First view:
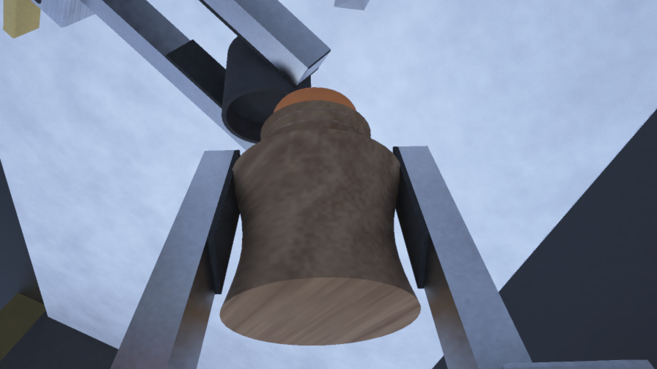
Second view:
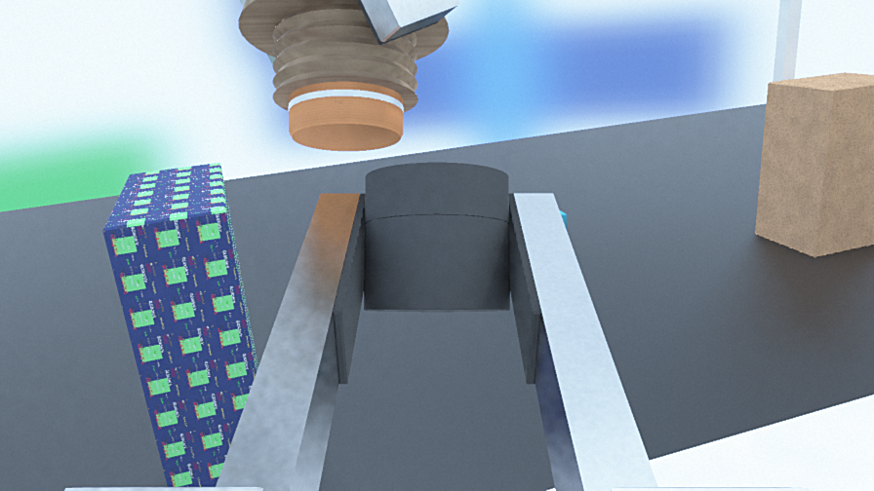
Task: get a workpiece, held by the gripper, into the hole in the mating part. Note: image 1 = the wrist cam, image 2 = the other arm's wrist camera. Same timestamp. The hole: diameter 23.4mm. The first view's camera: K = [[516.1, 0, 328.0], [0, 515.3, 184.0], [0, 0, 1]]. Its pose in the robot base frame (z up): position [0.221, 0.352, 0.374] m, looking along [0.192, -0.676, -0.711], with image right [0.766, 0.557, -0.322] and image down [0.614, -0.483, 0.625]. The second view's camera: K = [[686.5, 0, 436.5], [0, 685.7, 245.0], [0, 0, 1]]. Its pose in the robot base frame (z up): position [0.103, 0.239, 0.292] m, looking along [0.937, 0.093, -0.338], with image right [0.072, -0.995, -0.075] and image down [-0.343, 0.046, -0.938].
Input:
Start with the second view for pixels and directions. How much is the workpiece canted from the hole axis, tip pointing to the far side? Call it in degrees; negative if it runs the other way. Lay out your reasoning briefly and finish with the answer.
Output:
Tip at [346, 138]
20 mm back along its center line: [345, 39]
If it were straight, that would be at [348, 39]
The difference has a component of 0.3 px to the near side
At about 2.1 px/mm, that's 0.3 / 2.1 = 0.1 mm
Its tail end leans asin(0.1 / 20) = 0° that way
Final answer: 0
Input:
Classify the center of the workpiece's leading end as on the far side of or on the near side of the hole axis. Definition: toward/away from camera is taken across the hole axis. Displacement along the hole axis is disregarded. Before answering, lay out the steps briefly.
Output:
The second view: tip at [346, 138], hole at [437, 178]
The first view: tip at [315, 115], hole at [266, 118]
Let g be the gap along the axis, d the offset away from the second view's camera, and s the offset to the right in the second view
s ≈ -16.9 mm
In the second view it looks 7.7 mm out along the axis: 0.98 g - 0.21 d - 0.01 s = 7.7
In the first view it looks 12.5 mm across the axis (right is positive): 0.96 d - 0.3 s = 12.5
Solving: g = 9.3 mm, d = 7.7 mm
Final answer: Far side
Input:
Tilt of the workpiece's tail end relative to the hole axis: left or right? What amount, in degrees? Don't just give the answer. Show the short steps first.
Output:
Tip at [346, 138]
20 mm back along its center line: [345, 39]
If it were straight, that would be at [348, 39]
The difference has a component of 2.5 px left
At about 5.13 px/mm, that's 2.5 / 5.13 = 0.5 mm
Its tail end leans asin(0.5 / 20) = 1° that way, so its tip points right
Final answer: Left, 1°
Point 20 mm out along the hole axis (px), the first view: [264, 176]
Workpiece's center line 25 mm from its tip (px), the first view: [317, 196]
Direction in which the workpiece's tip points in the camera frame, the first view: [-0.04, -0.84, 0.55]
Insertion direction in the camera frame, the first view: [-0.03, -0.85, 0.53]
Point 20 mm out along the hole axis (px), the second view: [437, 72]
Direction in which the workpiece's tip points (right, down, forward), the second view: [0.02, 0.99, -0.10]
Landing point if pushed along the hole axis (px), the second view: [346, 185]
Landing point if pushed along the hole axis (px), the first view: [314, 88]
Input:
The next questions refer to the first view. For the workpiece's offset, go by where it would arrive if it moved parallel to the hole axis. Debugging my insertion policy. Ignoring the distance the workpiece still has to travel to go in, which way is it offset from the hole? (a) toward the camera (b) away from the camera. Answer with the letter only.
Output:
a
